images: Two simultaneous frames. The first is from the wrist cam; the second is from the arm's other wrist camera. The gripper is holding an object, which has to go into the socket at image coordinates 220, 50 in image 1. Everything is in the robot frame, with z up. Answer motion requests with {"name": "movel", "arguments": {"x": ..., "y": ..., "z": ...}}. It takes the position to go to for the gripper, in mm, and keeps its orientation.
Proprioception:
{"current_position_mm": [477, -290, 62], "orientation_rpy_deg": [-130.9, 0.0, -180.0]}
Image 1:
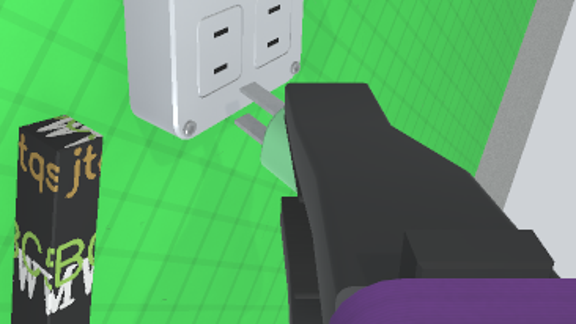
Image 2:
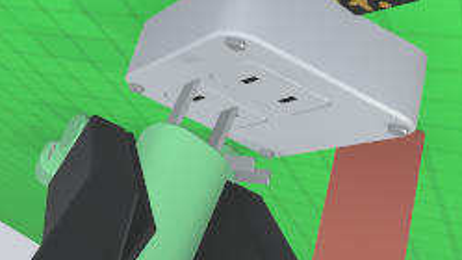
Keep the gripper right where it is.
{"name": "movel", "arguments": {"x": 477, "y": -290, "z": 62}}
